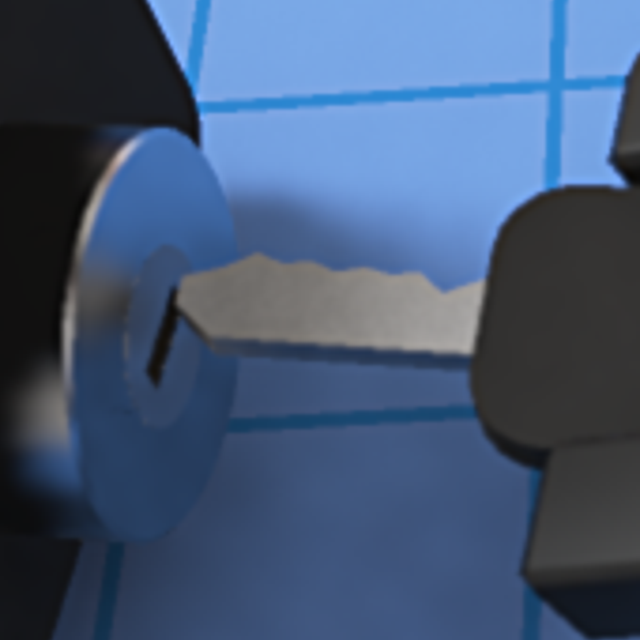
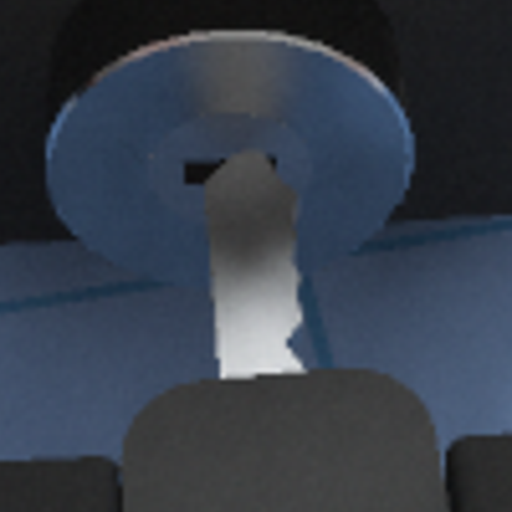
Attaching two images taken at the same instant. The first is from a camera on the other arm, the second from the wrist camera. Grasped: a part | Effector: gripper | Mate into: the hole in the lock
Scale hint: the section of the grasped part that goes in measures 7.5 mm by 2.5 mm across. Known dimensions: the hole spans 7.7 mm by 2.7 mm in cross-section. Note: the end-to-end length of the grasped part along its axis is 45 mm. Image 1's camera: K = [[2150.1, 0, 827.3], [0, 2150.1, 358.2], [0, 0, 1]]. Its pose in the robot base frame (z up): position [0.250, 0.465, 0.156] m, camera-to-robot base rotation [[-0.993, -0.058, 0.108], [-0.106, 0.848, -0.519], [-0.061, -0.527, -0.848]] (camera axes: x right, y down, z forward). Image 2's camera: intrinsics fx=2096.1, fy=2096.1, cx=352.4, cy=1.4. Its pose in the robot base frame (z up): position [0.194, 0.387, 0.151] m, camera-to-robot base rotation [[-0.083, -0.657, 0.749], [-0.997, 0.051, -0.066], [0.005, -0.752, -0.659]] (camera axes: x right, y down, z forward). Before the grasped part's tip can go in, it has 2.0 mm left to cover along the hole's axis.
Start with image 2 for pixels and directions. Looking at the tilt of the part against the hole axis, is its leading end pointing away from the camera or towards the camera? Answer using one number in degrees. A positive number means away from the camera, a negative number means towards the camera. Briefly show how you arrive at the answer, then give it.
Leading end at (248, 161)
30 mm back along its center line: (282, 480)
If it were straight, that would be at (267, 465)
The difference has a component of 17.1 px away from the camera
At about 8.52 px/mm, that's 17.1 / 8.52 = 2.0 mm
Its tail end leans asin(2.0 / 30) = 4° that way, so its leading end points towards the camera
So: -4

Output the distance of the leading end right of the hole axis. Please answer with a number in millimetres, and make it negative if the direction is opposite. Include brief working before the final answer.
Leading end at (248, 161), hole at (230, 170)
Gap along the axis ≈ 2.0 mm
Pushed straight in, it lands at (247, 144)
Its miss has a component of 18.3 px right
Scale that way ≈ 12.15 px/mm
Offset = 18.3 / 12.15 = 1.5 mm
So: 1.5

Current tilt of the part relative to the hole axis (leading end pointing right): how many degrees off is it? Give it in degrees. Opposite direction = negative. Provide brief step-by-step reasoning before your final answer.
Leading end at (248, 161)
30 mm back along its center line: (282, 480)
If it were straight, that would be at (267, 465)
The difference has a component of 13.5 px right
At about 14.12 px/mm, that's 13.5 / 14.12 = 1.0 mm
Its tail end leans asin(1.0 / 30) = 2° that way, so its leading end points left
So: -2

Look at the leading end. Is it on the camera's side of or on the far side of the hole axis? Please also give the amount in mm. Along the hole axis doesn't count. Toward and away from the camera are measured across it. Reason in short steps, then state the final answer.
Image 2: leading end at (248, 161), hole at (230, 170)
Image 1: leading end at (183, 299), hole at (164, 336)
Let g be the gap along the axis, d the offset away from image 2's camera, and s the offset to the right in image 2
s ≈ 1.5 mm
In image 2 it looks -0.6 mm out along the axis: 0.72 g + 0.7 d = -0.6
In image 1 it looks 1.1 mm out along the axis: 0.92 g + 0.34 d + 0.2 s = 1.1
Solving: g = 1.9 mm, d = -2.8 mm
So: Camera's side, 2.8 mm

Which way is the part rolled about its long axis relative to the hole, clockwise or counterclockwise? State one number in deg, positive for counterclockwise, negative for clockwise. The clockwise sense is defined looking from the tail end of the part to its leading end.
0

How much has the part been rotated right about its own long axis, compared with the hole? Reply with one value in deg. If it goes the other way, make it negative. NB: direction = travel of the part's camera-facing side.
0
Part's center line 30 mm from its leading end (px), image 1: (593, 325)
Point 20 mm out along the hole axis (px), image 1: (429, 352)
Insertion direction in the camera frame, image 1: [-0.99, -0.06, 0.11]
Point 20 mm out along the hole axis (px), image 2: (240, 359)
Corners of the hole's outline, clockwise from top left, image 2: (182, 161), (276, 156), (277, 179), (184, 184)
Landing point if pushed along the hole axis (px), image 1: (157, 297)
